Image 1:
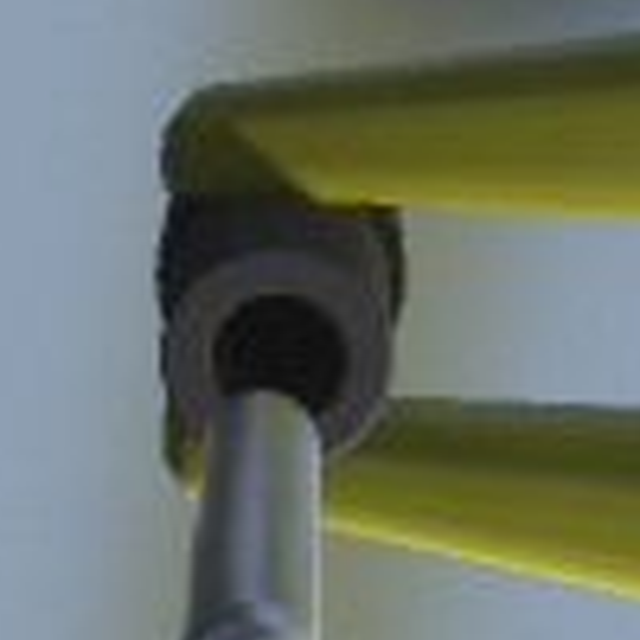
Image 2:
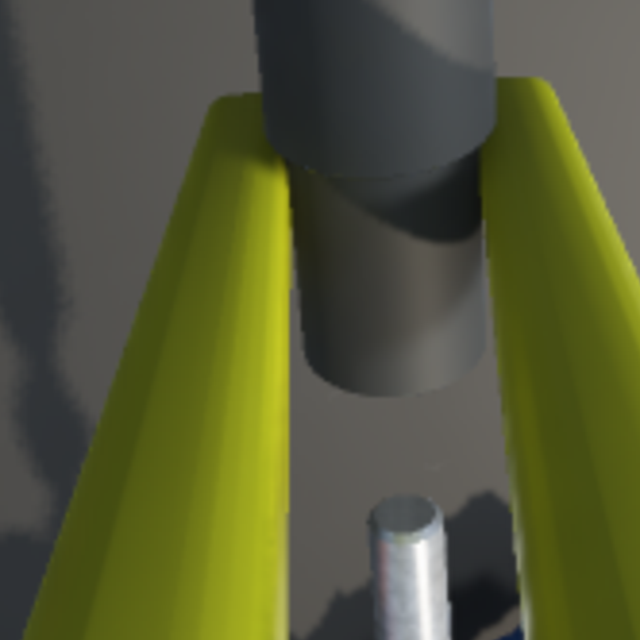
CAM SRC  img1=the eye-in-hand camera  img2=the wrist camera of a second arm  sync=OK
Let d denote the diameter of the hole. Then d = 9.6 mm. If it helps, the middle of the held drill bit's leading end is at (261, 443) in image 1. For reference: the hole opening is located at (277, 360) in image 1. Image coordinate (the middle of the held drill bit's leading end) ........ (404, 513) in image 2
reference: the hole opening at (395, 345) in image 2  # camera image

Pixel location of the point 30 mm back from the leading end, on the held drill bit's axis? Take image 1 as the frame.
(251, 608)

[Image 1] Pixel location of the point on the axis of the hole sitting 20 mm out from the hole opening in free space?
(272, 444)

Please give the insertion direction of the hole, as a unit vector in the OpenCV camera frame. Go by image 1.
[0.00, -0.37, 0.93]

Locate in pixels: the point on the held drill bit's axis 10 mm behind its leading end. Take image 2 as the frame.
(410, 592)

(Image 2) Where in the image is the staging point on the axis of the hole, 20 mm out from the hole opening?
(406, 516)

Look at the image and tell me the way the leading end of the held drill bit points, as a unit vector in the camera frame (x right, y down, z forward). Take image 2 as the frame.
[-0.06, -0.85, -0.53]

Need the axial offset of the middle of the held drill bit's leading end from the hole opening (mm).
20 mm

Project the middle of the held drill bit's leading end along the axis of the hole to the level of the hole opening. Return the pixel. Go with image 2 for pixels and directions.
(393, 341)

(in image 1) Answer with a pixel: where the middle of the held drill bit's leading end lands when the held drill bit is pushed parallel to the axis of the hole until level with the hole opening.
(266, 358)

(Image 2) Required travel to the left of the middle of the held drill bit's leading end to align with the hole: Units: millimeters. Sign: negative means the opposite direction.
0
